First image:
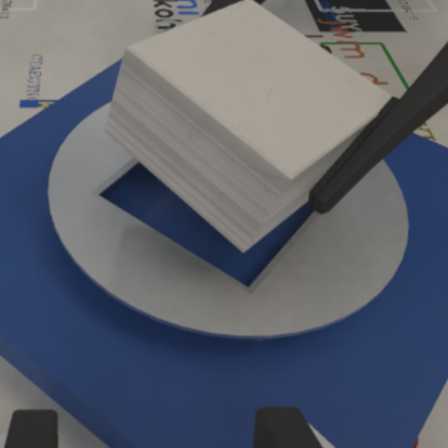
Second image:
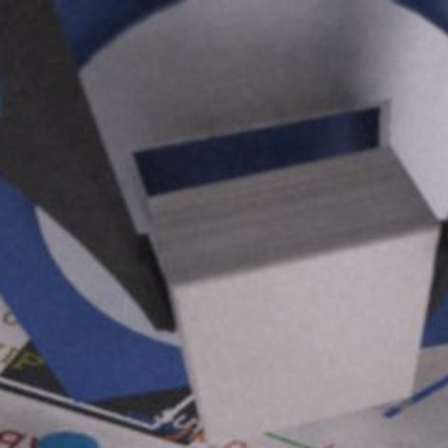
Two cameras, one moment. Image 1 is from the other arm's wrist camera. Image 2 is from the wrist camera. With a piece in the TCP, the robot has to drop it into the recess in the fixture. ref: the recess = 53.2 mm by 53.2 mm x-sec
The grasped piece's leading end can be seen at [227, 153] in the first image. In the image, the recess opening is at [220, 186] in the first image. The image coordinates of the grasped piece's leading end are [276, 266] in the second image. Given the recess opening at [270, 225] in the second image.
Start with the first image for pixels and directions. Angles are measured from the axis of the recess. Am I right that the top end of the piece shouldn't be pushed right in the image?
Yes

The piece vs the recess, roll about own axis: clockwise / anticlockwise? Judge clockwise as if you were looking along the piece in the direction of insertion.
clockwise

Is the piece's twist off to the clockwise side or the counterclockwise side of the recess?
clockwise

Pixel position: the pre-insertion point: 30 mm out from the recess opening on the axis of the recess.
[238, 104]

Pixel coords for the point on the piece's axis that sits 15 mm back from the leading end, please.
[247, 113]

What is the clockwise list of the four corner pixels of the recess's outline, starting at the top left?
[98, 192], [198, 111], [339, 181], [249, 285]

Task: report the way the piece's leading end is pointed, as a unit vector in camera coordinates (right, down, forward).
[-0.20, 0.58, 0.79]

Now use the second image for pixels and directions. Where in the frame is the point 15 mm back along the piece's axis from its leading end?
[293, 309]

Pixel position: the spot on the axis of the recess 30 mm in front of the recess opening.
[284, 322]

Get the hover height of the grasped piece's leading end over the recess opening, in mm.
13.2

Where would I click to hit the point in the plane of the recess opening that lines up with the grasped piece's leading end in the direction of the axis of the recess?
[270, 225]

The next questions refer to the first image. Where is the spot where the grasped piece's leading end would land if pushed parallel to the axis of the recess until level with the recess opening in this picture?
[220, 186]

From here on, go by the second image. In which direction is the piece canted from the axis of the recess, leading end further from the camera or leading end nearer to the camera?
further

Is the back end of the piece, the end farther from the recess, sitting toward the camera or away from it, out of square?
Toward the camera

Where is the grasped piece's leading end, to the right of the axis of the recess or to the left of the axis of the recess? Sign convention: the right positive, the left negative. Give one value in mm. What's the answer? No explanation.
-0.1

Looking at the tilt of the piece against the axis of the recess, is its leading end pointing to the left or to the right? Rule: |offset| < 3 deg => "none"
left

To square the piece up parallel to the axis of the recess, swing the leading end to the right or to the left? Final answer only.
right
